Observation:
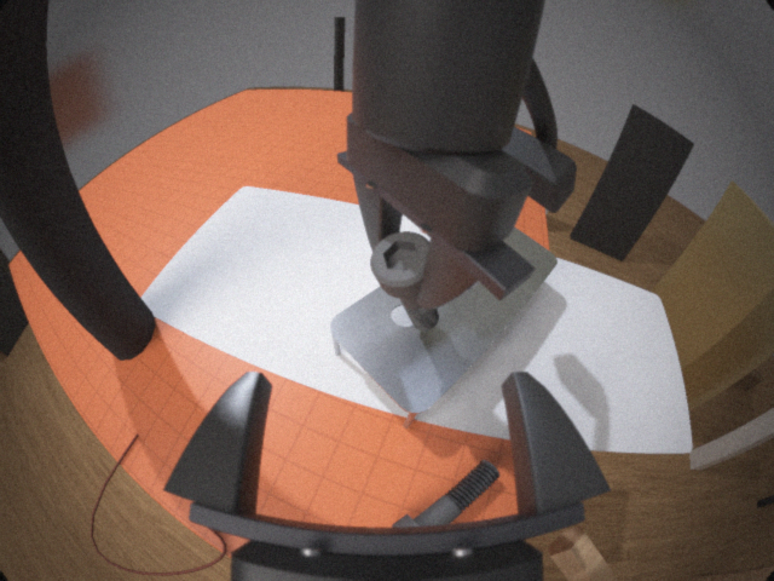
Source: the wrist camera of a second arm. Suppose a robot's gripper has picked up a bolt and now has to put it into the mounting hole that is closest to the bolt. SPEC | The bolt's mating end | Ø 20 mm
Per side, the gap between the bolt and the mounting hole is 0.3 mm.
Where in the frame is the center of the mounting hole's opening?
(404, 315)
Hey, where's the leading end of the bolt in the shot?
(425, 318)
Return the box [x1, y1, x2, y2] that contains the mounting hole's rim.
[391, 304, 418, 326]
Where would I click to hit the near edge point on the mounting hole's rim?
(401, 326)
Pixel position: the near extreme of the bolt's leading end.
(423, 330)
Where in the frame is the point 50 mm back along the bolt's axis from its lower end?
(412, 286)
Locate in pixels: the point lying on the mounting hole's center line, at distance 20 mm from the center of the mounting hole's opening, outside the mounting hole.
(408, 299)
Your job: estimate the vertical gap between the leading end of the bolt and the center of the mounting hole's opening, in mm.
14 mm
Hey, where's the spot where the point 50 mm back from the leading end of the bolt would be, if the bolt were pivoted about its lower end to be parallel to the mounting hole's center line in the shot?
(439, 270)
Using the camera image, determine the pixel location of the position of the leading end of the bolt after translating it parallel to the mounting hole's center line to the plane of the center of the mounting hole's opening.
(422, 328)
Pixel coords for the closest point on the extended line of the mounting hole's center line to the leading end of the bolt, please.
(406, 304)
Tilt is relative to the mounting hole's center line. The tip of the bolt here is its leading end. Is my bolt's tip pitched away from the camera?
Yes.
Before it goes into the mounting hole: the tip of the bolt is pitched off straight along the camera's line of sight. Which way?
Away from the lens
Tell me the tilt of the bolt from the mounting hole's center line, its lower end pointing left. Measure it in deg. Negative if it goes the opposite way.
-15
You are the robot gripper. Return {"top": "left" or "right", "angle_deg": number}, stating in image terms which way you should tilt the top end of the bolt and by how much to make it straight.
{"top": "right", "angle_deg": 15}
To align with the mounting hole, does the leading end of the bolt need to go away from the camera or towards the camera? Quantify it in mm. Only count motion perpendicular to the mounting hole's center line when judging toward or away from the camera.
Away, 8 mm
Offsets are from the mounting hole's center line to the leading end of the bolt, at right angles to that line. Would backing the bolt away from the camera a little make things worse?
No
